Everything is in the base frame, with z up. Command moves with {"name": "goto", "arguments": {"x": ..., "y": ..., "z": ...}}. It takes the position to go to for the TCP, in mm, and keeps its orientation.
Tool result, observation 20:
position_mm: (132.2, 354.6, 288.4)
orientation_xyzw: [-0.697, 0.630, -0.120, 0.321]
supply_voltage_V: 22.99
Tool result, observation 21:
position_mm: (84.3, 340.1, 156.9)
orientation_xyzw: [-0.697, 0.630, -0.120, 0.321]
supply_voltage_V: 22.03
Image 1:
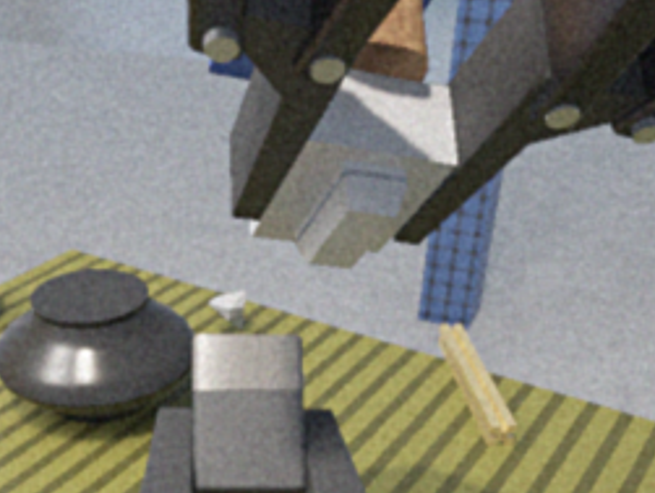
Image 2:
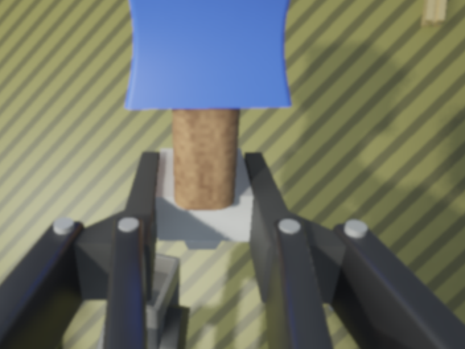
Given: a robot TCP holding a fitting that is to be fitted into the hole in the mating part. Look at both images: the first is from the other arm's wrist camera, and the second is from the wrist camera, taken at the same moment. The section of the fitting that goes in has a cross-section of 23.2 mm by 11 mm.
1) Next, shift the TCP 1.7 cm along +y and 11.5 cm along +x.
{"name": "goto", "arguments": {"x": 199.3, "y": 357.1, "z": 156.9}}
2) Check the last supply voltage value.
22.03 V
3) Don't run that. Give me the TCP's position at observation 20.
(132.2, 354.6, 288.4)
